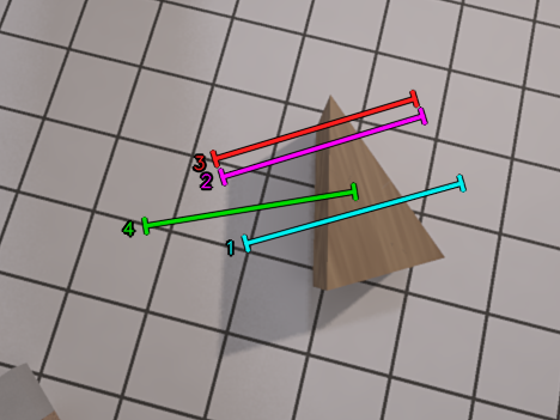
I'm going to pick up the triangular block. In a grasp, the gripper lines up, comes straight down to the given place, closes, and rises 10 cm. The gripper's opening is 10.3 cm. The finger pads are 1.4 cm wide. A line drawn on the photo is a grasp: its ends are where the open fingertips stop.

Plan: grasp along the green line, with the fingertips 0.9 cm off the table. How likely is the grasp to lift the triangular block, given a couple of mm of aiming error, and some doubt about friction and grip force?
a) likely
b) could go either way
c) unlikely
c
